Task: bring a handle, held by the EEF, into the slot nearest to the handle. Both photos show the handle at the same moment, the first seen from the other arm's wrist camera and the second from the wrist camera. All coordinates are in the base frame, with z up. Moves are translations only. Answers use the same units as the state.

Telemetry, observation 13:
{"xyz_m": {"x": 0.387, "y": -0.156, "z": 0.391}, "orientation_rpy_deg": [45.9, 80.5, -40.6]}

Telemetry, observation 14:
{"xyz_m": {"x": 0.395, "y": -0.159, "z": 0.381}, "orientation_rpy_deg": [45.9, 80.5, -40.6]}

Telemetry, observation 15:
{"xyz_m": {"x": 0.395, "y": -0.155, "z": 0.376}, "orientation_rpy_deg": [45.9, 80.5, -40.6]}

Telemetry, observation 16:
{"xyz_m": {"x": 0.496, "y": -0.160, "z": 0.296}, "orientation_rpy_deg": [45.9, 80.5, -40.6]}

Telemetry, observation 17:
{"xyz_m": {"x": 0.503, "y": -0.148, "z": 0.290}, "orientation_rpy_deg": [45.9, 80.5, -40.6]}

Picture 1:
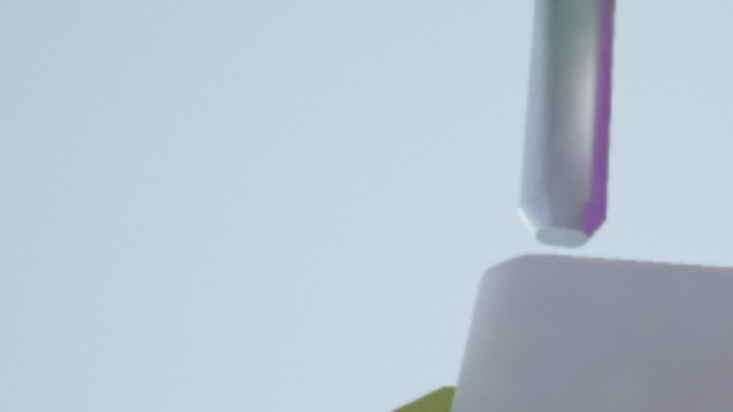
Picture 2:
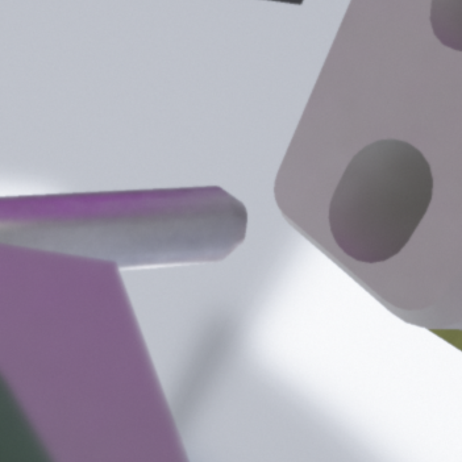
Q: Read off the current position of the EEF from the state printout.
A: {"x": 0.503, "y": -0.148, "z": 0.290}
